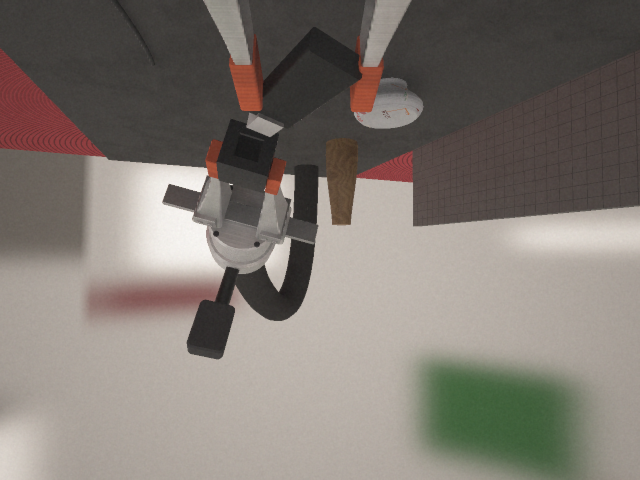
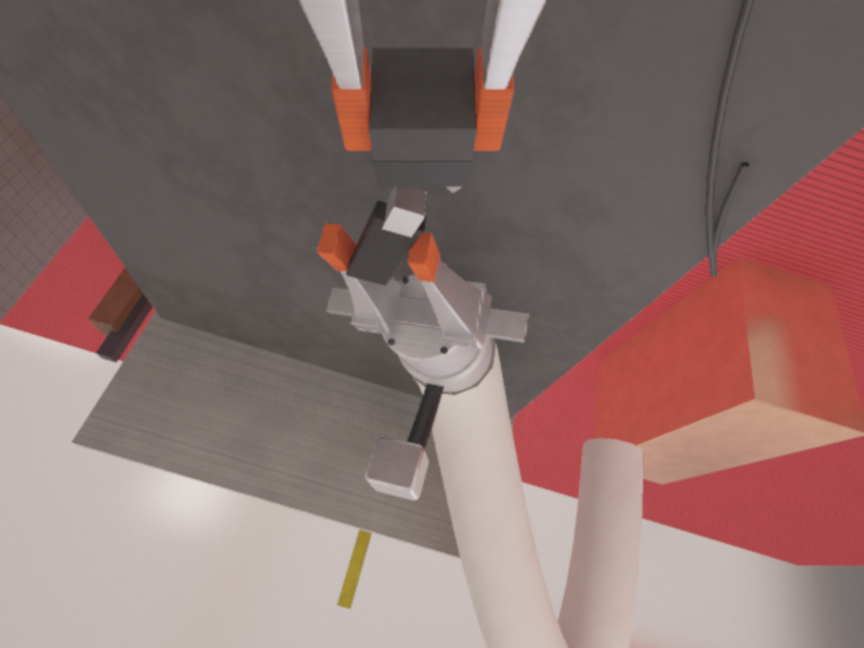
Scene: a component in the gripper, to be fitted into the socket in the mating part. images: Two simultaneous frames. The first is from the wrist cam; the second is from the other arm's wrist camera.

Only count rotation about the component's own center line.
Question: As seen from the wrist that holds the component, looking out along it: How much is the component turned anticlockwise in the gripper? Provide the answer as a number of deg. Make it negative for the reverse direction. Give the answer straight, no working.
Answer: -10.6

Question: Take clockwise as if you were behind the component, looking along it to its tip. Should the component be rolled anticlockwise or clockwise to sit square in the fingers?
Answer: Anticlockwise

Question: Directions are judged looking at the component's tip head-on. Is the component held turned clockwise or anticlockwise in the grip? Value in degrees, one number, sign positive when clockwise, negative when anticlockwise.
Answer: -10.6

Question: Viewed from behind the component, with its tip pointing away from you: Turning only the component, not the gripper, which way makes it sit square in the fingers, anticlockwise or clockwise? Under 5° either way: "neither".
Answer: Anticlockwise
